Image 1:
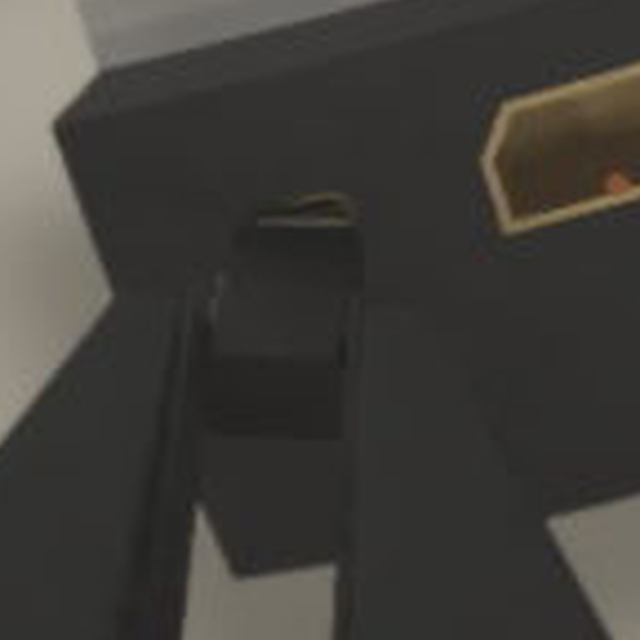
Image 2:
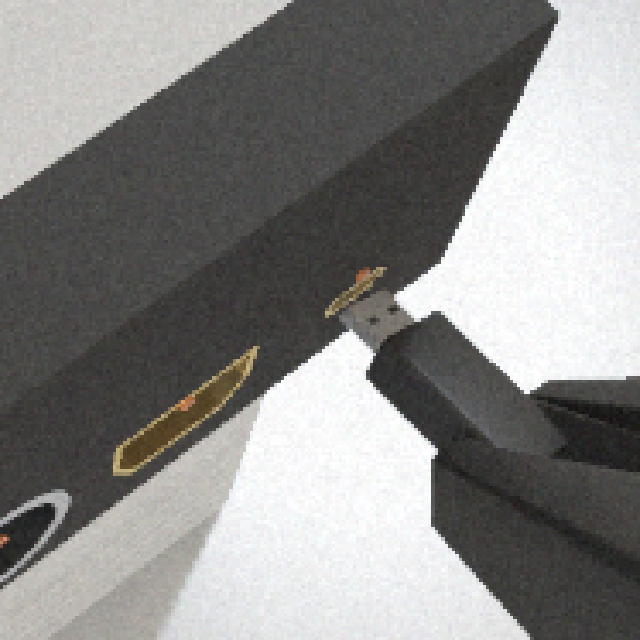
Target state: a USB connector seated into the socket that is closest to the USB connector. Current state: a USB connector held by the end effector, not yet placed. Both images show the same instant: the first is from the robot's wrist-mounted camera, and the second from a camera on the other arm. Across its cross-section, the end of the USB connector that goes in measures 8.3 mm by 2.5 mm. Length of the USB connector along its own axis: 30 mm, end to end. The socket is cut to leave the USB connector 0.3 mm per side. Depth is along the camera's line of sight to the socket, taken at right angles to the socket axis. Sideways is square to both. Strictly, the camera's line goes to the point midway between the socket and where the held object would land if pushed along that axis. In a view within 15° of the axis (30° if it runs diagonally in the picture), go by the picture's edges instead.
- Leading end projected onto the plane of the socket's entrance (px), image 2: [351, 293]

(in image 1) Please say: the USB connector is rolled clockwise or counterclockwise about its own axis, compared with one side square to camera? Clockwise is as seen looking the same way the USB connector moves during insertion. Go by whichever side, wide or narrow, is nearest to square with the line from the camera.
Counterclockwise
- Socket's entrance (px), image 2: [355, 291]
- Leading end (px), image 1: [306, 228]

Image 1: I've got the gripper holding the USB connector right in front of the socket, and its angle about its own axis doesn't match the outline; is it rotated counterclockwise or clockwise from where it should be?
It's rotated 16° clockwise from where it should be.

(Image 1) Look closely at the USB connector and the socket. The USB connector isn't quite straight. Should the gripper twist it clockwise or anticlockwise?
anticlockwise
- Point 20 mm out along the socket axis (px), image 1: [270, 313]
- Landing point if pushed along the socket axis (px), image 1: [308, 221]

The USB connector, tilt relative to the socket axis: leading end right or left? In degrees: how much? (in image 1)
3 degrees left

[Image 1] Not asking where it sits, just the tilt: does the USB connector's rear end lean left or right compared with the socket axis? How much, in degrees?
3 degrees right
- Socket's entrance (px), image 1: [300, 220]
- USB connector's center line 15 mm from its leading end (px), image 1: [291, 305]
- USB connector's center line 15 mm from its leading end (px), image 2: [445, 387]
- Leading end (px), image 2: [361, 303]
